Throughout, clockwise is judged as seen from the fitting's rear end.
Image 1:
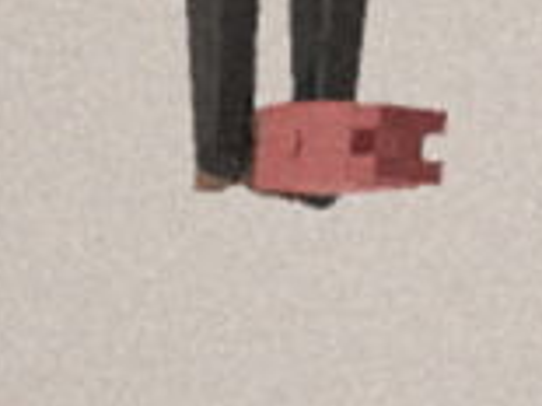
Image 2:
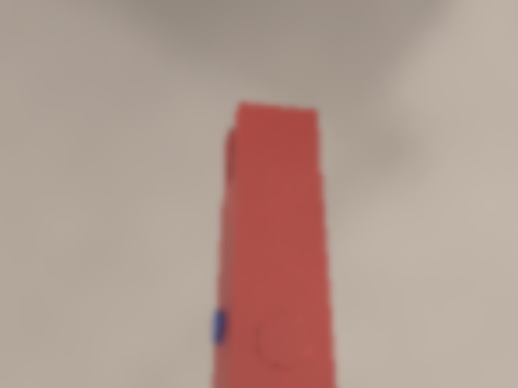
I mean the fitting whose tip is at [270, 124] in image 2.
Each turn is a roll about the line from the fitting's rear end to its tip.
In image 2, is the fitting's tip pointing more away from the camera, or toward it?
away

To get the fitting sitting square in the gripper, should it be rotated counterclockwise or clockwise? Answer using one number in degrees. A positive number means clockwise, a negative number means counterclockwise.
-12

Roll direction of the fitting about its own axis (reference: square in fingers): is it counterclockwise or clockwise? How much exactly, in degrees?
12° clockwise
